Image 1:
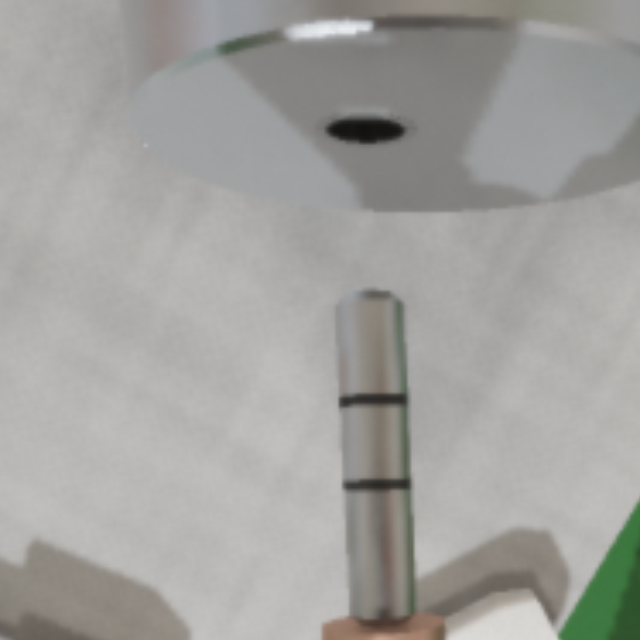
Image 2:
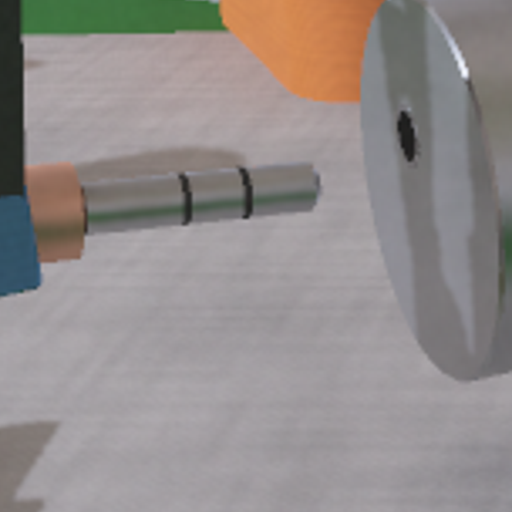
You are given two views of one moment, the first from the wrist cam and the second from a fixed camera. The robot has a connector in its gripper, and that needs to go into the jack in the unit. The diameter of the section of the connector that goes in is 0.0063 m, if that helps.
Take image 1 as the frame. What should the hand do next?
Tilt the connector's tail end 4.3 degrees away from the camera, pivoting on its leading end. Shift the connector 0.0045 m toward the camera. Then guide it straight in.
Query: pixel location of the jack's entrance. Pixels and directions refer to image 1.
(366, 130)
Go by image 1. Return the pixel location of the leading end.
(369, 295)
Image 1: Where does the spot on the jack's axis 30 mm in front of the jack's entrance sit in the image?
(377, 494)
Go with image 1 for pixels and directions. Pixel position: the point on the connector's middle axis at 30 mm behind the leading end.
(383, 622)
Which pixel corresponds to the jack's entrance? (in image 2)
(407, 136)
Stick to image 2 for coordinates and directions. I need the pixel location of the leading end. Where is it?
(315, 185)
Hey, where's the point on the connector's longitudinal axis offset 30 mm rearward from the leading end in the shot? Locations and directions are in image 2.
(73, 210)
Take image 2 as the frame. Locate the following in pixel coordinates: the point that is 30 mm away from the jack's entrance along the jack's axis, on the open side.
(174, 175)
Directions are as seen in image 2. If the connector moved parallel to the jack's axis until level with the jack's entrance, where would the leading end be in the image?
(408, 169)
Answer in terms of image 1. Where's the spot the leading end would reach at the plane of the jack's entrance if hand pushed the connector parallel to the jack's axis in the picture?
(364, 146)
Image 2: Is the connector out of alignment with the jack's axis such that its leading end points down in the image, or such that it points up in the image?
Down
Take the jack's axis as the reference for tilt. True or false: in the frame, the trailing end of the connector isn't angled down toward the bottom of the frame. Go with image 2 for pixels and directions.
True
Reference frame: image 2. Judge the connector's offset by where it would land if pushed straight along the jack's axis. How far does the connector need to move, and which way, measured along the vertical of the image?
4.2 mm toward the top
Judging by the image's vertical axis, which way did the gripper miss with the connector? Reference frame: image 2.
Down
